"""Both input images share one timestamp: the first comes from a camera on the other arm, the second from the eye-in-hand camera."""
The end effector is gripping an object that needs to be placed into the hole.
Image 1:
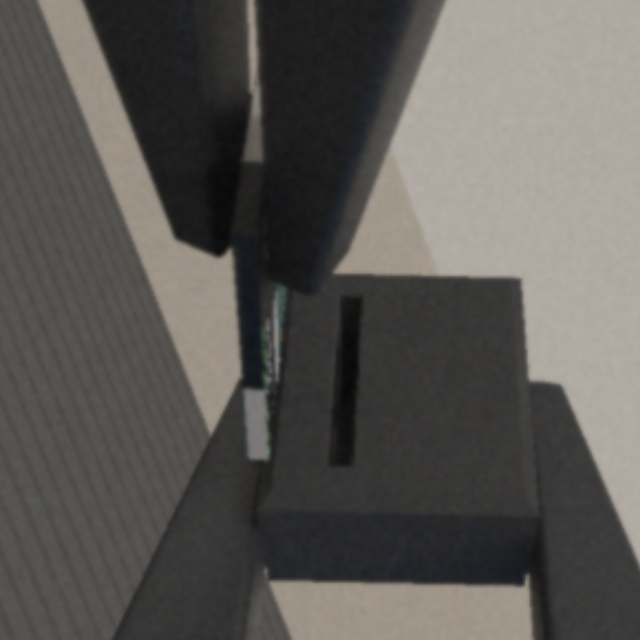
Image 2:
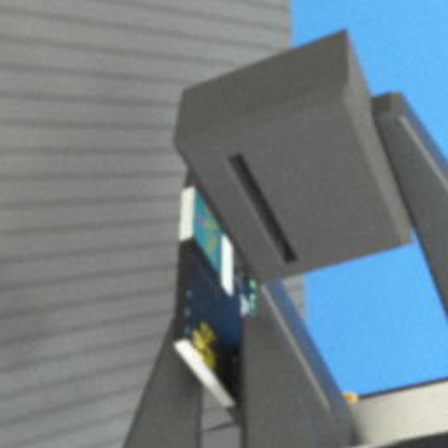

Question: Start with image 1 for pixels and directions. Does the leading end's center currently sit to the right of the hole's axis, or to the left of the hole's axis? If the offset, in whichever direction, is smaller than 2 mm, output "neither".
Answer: left
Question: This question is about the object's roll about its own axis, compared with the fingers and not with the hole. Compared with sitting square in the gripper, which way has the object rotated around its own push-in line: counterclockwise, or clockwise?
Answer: It has rotated counterclockwise, by 26 degrees.
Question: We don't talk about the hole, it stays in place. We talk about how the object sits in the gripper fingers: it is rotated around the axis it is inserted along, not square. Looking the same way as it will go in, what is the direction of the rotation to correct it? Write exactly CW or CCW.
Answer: CW
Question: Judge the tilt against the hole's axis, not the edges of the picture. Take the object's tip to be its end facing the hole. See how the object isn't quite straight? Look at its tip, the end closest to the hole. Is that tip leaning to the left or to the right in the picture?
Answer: Left
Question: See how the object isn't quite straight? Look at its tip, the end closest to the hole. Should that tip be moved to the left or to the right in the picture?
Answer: Right
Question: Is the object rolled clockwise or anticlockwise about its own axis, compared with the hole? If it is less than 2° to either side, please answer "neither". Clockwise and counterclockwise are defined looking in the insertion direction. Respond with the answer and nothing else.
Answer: neither
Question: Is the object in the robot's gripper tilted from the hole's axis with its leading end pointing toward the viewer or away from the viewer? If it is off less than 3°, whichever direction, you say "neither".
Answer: neither
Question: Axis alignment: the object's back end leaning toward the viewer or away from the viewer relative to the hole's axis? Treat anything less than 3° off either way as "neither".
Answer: neither
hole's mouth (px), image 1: (345, 374)
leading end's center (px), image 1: (268, 368)
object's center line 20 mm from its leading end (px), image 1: (262, 234)
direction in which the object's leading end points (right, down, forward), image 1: [-0.08, 0.60, 0.79]
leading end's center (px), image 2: (220, 239)
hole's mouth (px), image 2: (263, 212)
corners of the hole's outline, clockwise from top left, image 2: (225, 159), (240, 154), (297, 261), (283, 264)
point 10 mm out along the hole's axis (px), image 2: (260, 254)
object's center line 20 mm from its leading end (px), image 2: (218, 328)
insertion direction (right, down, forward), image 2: [0.08, -0.75, 0.66]
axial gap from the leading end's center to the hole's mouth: 2.1 mm
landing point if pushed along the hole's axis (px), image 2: (221, 231)
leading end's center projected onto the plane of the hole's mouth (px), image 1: (269, 380)
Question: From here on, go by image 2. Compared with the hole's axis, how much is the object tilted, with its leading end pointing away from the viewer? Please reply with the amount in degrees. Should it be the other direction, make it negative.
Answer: 0
